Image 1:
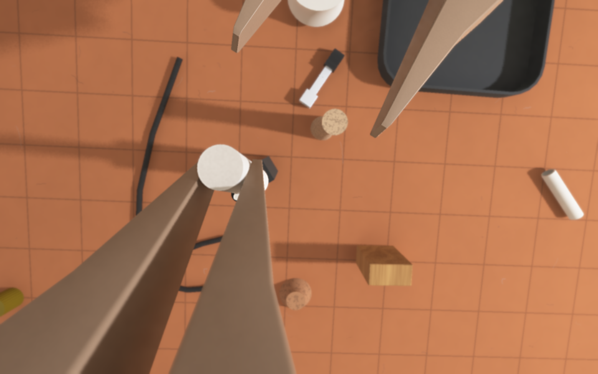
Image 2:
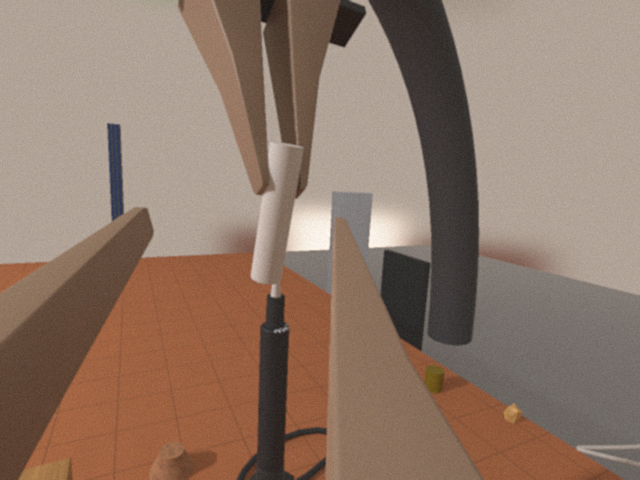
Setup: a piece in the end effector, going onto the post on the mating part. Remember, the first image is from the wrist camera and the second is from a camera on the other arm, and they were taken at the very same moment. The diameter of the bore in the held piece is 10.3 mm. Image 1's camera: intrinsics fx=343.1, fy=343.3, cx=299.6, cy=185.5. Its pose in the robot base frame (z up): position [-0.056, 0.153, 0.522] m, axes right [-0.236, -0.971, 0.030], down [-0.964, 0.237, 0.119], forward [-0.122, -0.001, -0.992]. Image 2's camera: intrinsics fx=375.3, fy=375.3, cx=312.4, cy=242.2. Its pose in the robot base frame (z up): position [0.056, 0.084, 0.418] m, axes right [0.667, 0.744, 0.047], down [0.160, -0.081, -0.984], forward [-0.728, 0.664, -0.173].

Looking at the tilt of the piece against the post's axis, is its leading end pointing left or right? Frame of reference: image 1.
right

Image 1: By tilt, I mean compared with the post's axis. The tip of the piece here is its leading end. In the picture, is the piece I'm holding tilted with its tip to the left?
No

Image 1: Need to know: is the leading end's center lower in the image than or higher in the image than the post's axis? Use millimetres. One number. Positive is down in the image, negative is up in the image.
-6.9

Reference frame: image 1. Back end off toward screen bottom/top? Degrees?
Toward screen top, 10°

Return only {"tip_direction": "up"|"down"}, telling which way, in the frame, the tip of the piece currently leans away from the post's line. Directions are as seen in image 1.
{"tip_direction": "down"}
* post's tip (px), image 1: [236, 197]
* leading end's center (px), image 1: [253, 181]
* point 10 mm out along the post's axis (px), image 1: [232, 200]
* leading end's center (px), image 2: [265, 278]
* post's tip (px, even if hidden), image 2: [276, 275]
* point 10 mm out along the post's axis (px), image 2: [277, 253]
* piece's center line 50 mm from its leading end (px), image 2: [285, 156]
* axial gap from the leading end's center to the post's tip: 1.2 mm
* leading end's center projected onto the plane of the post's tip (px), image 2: [265, 281]
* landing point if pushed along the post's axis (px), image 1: [254, 180]

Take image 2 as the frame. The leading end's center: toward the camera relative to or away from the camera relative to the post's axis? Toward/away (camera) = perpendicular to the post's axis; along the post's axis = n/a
toward

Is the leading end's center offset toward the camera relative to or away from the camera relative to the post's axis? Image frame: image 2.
toward
